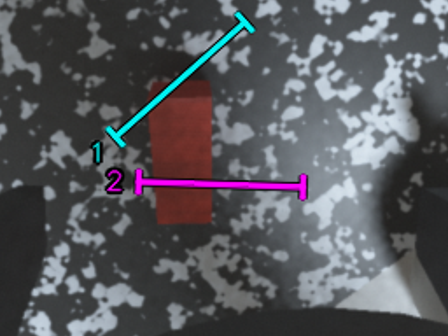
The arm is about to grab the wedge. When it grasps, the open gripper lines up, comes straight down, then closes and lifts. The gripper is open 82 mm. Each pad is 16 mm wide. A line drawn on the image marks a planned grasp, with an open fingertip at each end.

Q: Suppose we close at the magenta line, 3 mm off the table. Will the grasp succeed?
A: Yes
